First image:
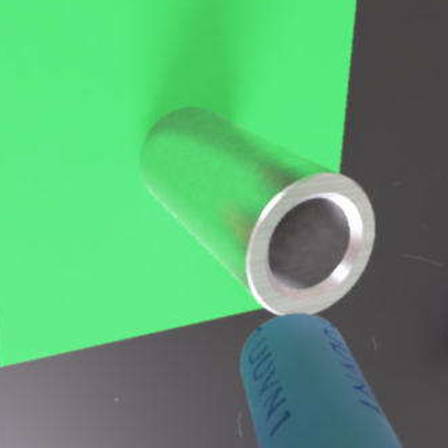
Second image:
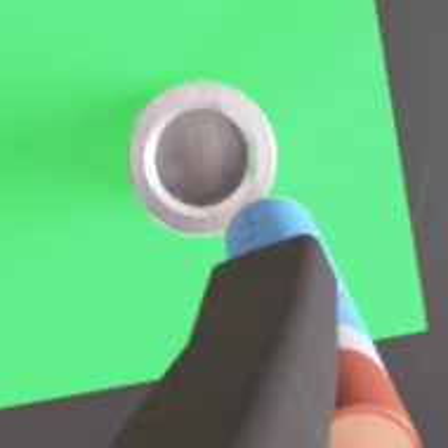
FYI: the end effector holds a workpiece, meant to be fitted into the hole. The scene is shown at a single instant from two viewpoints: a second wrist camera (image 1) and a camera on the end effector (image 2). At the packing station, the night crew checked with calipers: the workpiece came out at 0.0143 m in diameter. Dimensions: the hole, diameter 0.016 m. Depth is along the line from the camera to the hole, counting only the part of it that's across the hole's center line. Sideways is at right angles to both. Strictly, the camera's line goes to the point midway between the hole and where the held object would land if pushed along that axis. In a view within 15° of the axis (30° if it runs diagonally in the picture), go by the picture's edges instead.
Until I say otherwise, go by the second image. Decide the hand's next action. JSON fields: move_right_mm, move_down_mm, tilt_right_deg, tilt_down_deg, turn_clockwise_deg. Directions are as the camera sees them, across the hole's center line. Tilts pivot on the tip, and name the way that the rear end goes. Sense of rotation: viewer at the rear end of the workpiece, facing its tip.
{"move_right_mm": -9.5, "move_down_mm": -11.3, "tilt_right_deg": -3, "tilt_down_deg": -19, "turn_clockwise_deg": 0}
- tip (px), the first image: (292, 358)
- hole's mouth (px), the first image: (315, 247)
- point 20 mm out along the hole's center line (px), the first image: (407, 313)
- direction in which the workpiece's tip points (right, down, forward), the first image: [-0.08, -0.25, 0.97]
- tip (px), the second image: (269, 240)
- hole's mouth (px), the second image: (202, 157)
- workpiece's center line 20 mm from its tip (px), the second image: (296, 312)
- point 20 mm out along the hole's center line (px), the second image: (210, 166)
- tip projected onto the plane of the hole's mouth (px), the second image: (258, 228)
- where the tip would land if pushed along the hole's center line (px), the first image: (243, 306)
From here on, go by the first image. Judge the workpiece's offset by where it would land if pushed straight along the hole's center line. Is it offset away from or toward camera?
Toward
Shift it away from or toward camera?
Away
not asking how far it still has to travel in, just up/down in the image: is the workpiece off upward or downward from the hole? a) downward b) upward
a
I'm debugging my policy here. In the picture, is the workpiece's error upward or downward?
Downward
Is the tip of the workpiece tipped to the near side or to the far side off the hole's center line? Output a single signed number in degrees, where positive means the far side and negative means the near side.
14
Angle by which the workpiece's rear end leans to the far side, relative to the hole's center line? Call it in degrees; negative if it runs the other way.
-14
